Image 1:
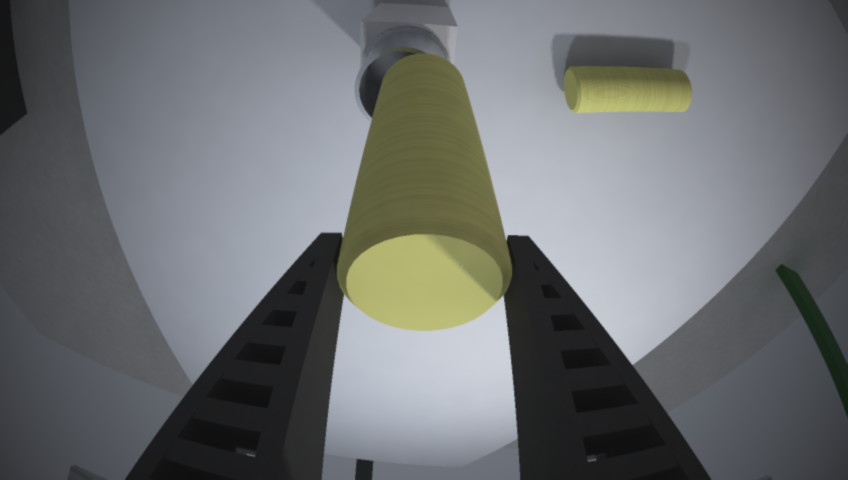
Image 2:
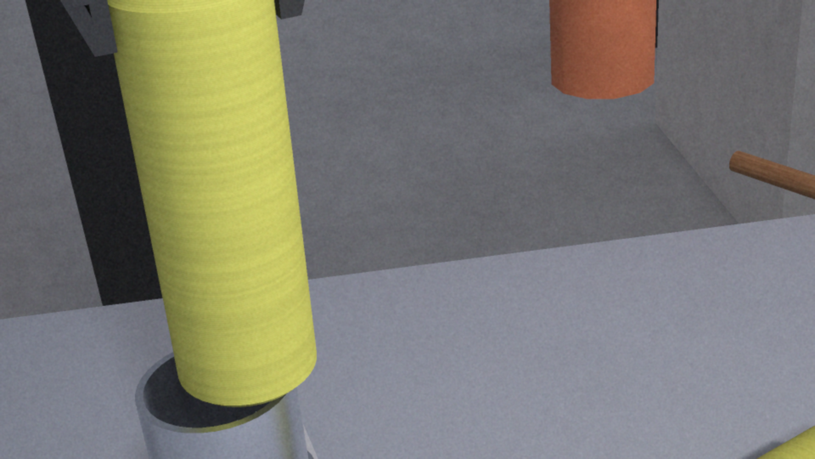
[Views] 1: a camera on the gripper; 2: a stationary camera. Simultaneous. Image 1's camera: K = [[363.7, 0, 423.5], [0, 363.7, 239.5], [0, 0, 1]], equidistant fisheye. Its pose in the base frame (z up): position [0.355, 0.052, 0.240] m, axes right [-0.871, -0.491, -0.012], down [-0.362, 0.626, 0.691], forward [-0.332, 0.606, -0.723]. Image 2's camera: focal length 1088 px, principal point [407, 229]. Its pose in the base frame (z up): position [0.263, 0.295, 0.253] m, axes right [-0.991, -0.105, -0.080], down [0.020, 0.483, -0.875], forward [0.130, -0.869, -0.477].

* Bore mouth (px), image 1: [401, 92]
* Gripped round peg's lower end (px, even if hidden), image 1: [423, 91]
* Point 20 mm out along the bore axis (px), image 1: [397, 112]
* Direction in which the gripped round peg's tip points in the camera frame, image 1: [0.00, -0.71, 0.71]
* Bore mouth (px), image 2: [215, 382]
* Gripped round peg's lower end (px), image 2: [248, 368]
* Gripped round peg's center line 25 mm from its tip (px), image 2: [234, 276]
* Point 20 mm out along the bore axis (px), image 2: [200, 308]
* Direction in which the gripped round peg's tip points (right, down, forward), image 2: [0.06, 0.87, 0.49]
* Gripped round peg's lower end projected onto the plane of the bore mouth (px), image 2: [249, 370]
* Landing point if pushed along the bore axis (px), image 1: [423, 91]
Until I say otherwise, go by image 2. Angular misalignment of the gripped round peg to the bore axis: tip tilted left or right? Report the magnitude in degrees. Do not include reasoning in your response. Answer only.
1.1° left
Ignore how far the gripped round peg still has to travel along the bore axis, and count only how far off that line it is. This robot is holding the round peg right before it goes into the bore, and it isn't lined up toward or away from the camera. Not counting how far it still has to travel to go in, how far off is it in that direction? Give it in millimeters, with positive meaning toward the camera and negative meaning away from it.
-2 mm
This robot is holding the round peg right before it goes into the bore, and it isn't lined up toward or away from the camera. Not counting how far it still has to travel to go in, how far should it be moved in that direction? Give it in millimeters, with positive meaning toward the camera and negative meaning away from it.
+2 mm
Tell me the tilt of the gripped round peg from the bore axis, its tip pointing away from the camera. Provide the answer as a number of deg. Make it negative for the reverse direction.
1.0
